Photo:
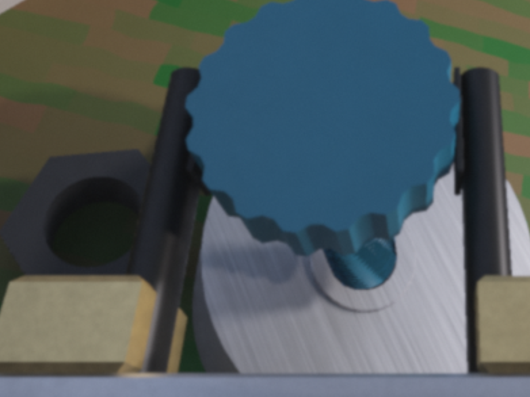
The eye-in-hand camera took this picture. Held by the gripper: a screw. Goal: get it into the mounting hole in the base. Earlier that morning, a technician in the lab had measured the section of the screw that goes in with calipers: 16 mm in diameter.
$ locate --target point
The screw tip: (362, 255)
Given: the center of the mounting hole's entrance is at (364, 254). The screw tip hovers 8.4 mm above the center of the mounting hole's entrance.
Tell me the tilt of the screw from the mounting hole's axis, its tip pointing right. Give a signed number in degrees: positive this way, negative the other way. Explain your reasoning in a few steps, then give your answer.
Tip at (362, 255)
50 mm back along its center line: (341, 171)
If it were straight, that would be at (429, 175)
The difference has a component of 84.9 px left
At about 5.64 px/mm, that's 84.9 / 5.64 = 15.1 mm
Its upper end leans asin(15.1 / 50) = 18° that way, so its tip points right
=> +18
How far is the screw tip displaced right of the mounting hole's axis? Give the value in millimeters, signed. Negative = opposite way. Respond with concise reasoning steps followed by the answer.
Tip at (362, 255), mounting hole at (364, 254)
Gap along the axis ≈ 8.4 mm
Pushed straight in, it lands at (354, 265)
Its miss has a component of 8.8 px left
Scale that way ≈ 4.07 px/mm
Offset = 8.8 / 4.07 = 2.2 mm
=> -2.2
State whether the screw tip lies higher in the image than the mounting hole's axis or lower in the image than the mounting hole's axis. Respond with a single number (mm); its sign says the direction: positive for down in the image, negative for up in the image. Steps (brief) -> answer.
Tip at (362, 255), mounting hole at (364, 254)
Gap along the axis ≈ 8.4 mm
Pushed straight in, it lands at (354, 265)
Its miss has a component of 11.7 px down in the image
Scale that way ≈ 4.19 px/mm
Offset = 11.7 / 4.19 = 2.8 mm
=> +2.8
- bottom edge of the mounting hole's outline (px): (362, 289)
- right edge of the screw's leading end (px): (394, 255)
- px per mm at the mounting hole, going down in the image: 4.1
